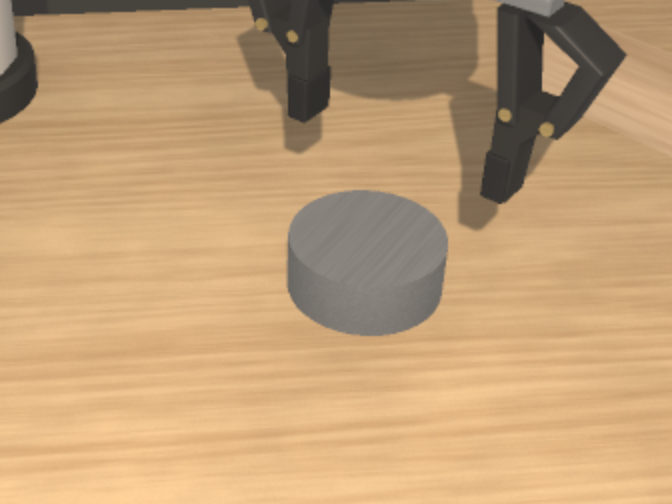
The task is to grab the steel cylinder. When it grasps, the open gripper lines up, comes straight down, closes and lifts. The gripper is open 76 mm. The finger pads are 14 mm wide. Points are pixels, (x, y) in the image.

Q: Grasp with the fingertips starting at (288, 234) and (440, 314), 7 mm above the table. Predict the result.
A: It's held firmly, and lifts cleanly.
